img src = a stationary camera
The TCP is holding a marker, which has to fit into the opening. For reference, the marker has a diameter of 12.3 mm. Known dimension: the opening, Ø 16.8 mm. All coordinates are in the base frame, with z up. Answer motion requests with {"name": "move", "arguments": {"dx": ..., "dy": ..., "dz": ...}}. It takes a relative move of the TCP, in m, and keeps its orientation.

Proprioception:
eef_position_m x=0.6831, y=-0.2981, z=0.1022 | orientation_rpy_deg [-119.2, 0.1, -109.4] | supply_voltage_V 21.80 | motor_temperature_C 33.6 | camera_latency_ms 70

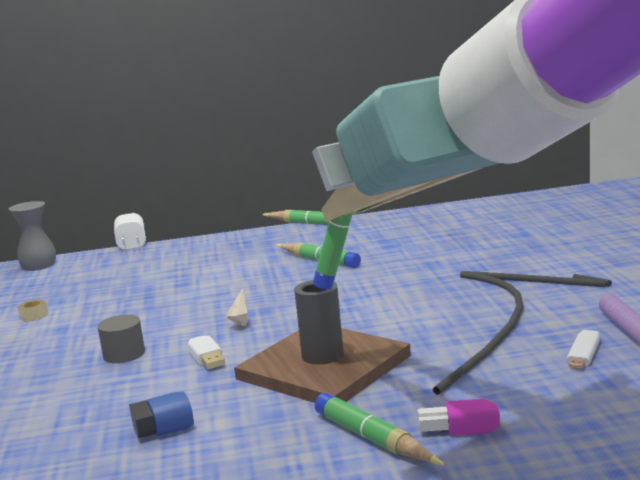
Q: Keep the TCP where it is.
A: {"name": "move", "arguments": {"dx": 0.0000, "dy": 0.0000, "dz": 0.0000}}
